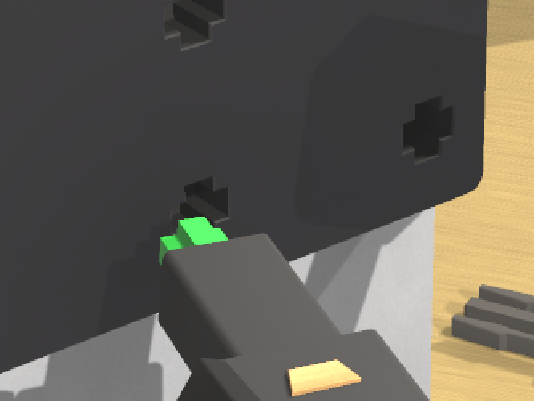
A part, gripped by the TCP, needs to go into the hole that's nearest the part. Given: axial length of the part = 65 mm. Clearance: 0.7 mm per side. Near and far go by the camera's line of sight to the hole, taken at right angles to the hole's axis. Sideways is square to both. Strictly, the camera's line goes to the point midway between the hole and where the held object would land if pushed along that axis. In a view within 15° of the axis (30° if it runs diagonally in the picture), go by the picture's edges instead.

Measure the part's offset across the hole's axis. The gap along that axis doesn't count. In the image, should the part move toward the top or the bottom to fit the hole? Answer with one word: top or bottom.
top
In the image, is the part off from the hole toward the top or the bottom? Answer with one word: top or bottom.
bottom
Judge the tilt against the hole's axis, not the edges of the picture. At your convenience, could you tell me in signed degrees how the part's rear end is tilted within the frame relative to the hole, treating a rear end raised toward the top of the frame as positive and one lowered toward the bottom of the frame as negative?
-13°
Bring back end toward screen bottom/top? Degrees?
Toward screen top, 13°
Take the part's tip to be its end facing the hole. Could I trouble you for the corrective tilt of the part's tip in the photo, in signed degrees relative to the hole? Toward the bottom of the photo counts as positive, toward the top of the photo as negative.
+13°
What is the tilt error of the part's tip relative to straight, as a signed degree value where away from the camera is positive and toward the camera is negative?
+4°
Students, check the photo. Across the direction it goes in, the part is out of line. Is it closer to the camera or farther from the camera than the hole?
Closer
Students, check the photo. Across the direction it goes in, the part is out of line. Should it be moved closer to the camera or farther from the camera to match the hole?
Farther
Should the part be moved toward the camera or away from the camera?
away from the camera
